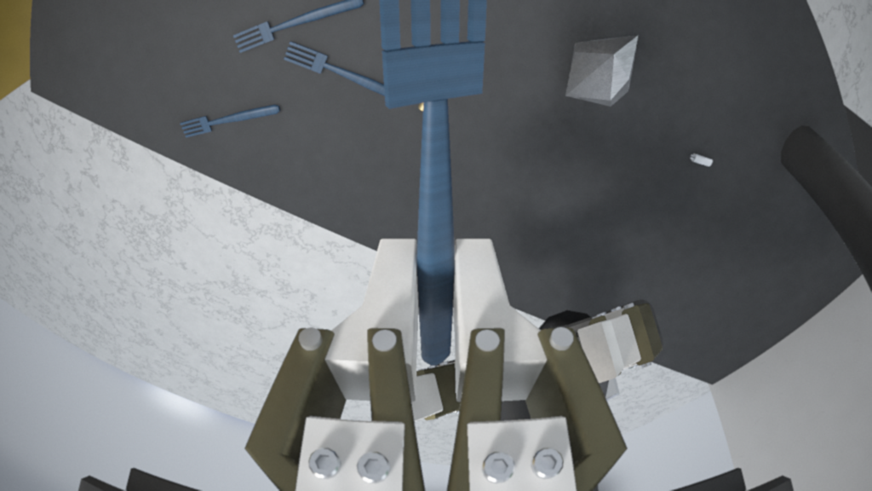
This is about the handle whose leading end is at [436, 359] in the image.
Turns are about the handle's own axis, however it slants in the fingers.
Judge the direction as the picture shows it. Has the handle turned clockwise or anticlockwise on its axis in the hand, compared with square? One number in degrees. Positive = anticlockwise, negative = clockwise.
+26
